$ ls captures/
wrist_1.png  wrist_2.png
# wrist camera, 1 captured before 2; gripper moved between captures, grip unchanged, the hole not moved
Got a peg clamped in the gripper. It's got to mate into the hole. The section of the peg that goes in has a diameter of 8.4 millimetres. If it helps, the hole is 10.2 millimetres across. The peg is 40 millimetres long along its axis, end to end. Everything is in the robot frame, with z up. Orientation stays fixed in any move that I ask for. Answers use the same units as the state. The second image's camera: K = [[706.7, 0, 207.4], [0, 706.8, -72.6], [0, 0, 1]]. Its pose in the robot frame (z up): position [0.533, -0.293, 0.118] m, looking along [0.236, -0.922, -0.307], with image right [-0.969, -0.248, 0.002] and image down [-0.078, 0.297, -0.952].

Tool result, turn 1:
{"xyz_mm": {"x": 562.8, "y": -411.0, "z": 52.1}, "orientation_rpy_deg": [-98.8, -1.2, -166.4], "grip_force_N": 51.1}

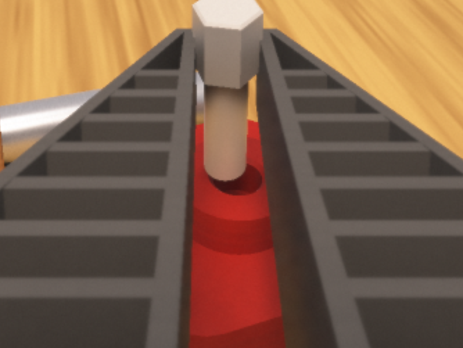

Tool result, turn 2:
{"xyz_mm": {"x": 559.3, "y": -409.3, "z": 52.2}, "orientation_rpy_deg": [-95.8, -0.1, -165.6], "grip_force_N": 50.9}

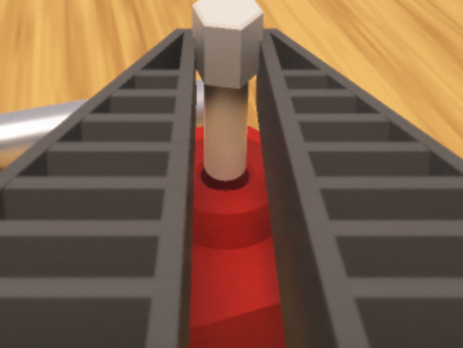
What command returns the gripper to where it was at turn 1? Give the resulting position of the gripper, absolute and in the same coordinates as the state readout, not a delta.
{"x": 562.8, "y": -411.0, "z": 52.1}
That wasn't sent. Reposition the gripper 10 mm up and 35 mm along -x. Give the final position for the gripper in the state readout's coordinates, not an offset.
{"x": 524.3, "y": -409.3, "z": 62.2}
